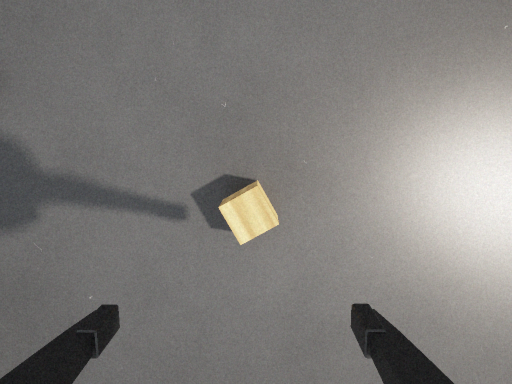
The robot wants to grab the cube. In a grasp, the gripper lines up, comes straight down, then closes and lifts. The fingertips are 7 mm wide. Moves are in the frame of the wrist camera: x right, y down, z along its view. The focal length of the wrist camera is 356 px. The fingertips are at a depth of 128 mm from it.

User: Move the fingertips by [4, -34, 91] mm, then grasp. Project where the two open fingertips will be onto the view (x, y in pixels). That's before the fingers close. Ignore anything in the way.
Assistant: [183, 209] and [318, 208]

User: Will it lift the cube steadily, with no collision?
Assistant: Yes.

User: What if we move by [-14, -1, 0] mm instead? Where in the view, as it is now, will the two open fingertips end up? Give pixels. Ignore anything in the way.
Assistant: [81, 314] and [312, 313]

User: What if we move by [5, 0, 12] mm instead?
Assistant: [145, 305] and [356, 305]
